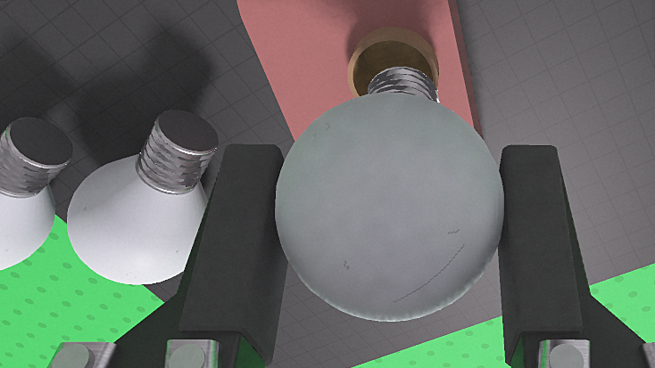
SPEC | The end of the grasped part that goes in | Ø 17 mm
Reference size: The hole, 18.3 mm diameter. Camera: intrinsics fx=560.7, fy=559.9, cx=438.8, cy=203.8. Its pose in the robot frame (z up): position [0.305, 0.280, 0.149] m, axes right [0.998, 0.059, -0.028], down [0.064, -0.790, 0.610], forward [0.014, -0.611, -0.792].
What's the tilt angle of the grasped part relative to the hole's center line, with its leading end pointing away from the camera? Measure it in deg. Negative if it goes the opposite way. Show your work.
Leading end at (402, 98)
50 mm back along its center line: (387, 249)
If it were straight, that would be at (376, 245)
The difference has a component of 2.1 px away from the camera
At about 4.7 px/mm, that's 2.1 / 4.7 = 0.4 mm
Its tail end leans asin(0.4 / 50) = 0° that way
=> 0

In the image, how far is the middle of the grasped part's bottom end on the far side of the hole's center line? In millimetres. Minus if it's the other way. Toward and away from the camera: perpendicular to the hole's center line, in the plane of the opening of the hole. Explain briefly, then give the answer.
Leading end at (402, 98), hole at (392, 79)
Gap along the axis ≈ 2.7 mm
Pushed straight in, it lands at (403, 93)
Its miss has a component of 11.1 px away from the camera
Scale that way ≈ 3.97 px/mm
Offset = 11.1 / 3.97 = 2.8 mm
=> 2.8

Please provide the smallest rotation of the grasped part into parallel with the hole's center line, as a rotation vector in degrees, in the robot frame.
[-1, -2, 0]

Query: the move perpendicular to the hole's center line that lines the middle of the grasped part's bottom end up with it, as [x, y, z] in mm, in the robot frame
[-2.5, 3.2, 0.0]

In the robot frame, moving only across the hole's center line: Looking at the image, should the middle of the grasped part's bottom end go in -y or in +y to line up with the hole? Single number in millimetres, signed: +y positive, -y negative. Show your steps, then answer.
Move right ≈ -3.0 mm, along [0.99, -0.16, 0.00]
Move away from the camera ≈ -2.8 mm, along [-0.16, -0.99, 0.00]
y: -3.0 × -0.16 + -2.8 × -0.99 = 3.3 mm
=> 3.3

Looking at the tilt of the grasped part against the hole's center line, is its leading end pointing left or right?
Left

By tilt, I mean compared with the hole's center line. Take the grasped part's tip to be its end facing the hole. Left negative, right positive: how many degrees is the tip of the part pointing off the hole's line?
-2°

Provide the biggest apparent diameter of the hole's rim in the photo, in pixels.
81

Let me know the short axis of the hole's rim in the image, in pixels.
73

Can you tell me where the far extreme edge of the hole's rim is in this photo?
(386, 113)

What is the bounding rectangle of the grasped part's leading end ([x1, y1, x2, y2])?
[368, 67, 436, 127]

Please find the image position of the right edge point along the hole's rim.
(431, 87)

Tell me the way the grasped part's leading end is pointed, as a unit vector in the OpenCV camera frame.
[0.00, -0.62, 0.78]

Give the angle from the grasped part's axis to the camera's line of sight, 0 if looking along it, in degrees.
28
